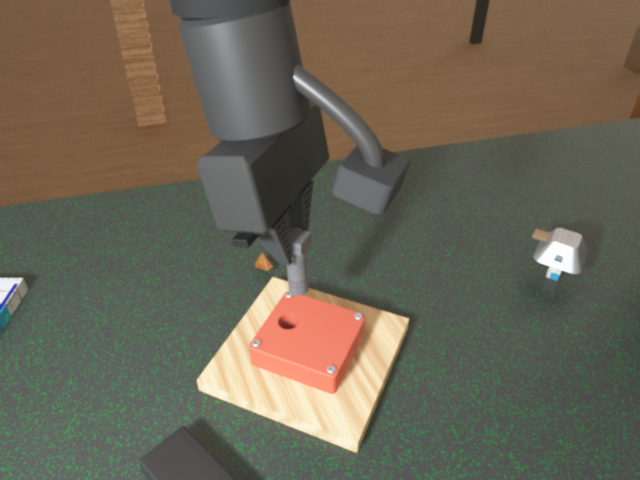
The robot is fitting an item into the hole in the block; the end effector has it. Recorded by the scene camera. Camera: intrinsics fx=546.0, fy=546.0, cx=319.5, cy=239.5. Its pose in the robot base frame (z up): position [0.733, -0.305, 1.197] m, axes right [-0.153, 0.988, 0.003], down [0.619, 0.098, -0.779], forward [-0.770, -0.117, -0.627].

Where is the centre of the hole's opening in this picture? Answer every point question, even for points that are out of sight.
[288, 321]
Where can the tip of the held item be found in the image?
[298, 290]
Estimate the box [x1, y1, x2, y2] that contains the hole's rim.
[277, 314, 298, 329]
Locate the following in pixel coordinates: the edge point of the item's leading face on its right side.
[307, 289]
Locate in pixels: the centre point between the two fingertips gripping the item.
[293, 253]
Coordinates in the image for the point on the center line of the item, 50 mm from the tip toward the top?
[295, 241]
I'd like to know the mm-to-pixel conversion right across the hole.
1.2
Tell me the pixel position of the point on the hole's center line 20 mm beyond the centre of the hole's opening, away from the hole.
[287, 305]
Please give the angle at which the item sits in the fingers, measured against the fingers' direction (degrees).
9.2 degrees
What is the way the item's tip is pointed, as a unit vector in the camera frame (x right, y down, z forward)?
[0.03, 0.82, 0.57]
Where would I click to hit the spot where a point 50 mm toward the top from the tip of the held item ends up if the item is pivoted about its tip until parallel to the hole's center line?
[297, 243]
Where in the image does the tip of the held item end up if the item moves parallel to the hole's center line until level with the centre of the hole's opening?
[299, 314]
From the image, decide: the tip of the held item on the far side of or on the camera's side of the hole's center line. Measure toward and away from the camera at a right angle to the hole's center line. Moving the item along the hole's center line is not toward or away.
far side
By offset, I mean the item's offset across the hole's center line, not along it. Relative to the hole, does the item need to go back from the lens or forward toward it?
Forward toward the lens, 8.1 mm.
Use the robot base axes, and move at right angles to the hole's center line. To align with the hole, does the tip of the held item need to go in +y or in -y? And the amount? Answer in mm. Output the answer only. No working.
-y, 7.9 mm
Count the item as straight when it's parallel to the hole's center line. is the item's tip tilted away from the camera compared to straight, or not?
no
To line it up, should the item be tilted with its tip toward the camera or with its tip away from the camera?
Tilt it 3.8° with its tip away from the camera.
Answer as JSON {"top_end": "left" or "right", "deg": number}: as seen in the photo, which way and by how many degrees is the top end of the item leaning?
{"top_end": "left", "deg": 1.9}
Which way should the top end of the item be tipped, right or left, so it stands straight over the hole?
It should be tipped right.
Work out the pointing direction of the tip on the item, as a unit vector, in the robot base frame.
[0.06, 0.05, -1.00]
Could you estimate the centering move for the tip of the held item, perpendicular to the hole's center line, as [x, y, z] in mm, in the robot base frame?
[10.1, -7.9, 0.0]
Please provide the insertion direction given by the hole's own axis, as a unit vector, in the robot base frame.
[0.00, 0.00, -1.00]
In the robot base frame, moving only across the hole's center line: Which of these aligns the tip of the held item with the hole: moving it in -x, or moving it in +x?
+x
